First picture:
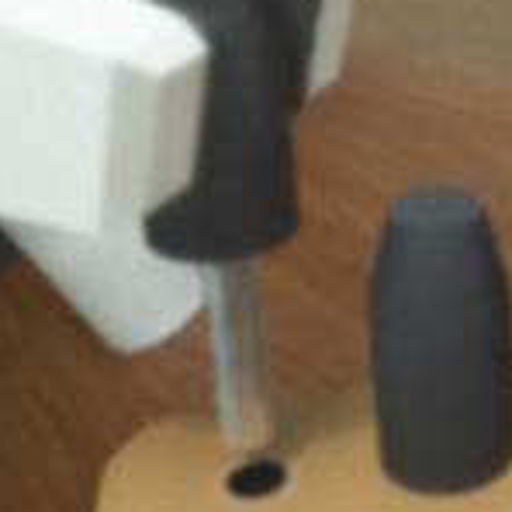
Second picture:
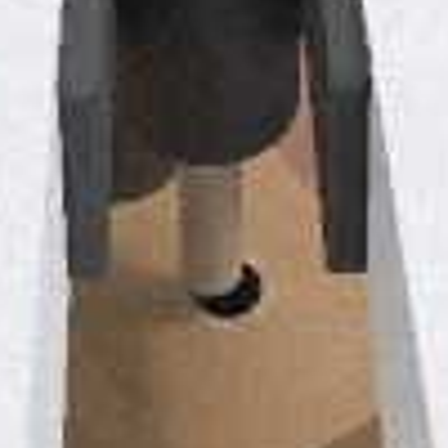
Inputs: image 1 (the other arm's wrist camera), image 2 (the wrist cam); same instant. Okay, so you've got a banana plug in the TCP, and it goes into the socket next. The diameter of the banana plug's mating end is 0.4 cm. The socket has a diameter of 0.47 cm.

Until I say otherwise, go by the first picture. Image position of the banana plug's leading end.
(250,440)
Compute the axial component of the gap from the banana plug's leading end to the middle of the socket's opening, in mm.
2.7
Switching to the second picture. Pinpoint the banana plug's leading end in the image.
(211,275)
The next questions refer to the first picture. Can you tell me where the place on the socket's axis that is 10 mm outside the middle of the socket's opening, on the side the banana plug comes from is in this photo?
(243,367)
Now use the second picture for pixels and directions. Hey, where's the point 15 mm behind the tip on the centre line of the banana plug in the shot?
(209,126)
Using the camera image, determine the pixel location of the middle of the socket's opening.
(226,288)
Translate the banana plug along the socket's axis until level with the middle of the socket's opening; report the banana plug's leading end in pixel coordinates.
(212,300)
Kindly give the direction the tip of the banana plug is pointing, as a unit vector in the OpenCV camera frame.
[0.00, 0.71, 0.70]
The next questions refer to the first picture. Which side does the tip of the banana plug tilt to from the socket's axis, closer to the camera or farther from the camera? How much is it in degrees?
0 deg
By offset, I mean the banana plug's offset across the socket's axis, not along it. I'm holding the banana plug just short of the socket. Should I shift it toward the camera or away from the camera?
I should shift it toward the camera.
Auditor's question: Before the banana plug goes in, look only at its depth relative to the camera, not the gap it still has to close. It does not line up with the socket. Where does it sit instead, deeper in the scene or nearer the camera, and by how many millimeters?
Deeper in the scene, 1.3 mm
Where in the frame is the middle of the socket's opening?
(257,480)
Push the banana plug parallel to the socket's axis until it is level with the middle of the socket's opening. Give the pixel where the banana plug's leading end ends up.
(253,469)
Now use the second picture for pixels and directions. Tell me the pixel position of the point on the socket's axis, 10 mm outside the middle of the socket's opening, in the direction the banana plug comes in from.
(226,194)
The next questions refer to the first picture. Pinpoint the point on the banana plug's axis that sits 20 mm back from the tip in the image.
(220,201)
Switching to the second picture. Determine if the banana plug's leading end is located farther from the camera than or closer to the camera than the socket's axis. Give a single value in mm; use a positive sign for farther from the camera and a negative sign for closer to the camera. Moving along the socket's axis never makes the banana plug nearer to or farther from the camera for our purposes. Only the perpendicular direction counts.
-0.9
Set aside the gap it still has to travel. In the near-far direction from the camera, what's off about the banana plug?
It's too near the camera.
